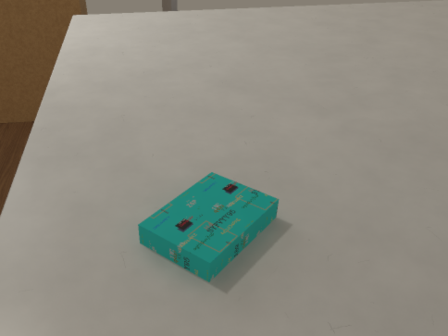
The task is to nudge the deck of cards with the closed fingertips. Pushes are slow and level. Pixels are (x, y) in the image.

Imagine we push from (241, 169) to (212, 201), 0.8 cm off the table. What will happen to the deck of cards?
It slides, and turns counterclockwise by about 5° (seen from above).
